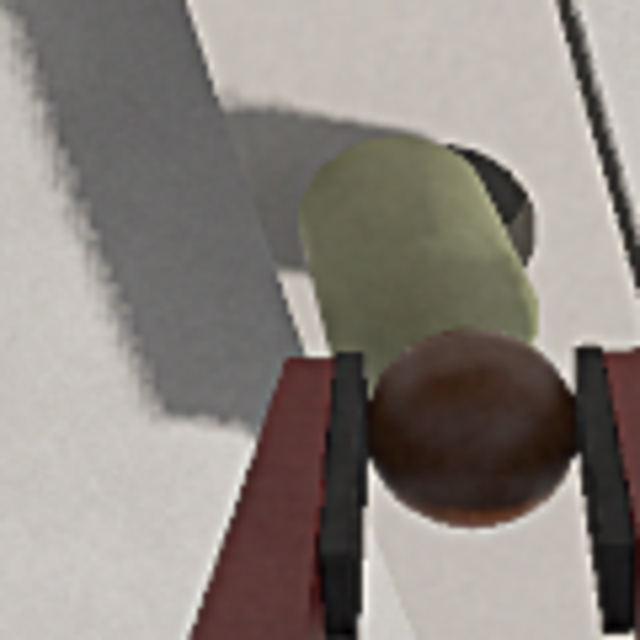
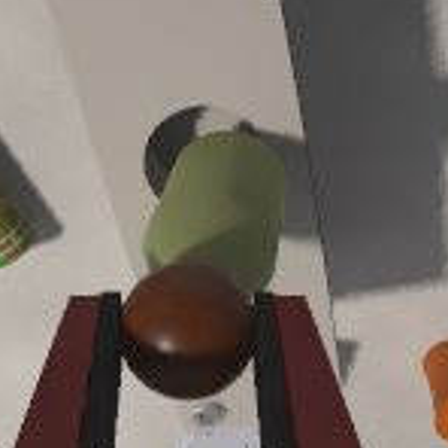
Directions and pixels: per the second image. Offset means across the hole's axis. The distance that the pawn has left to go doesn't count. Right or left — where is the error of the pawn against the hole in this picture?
Right

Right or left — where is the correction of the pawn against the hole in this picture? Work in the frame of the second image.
Left

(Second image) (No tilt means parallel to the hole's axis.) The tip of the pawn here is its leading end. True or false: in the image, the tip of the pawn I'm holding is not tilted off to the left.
True

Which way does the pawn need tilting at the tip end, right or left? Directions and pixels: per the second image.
Left

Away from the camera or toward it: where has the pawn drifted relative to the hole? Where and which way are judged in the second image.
Away from it
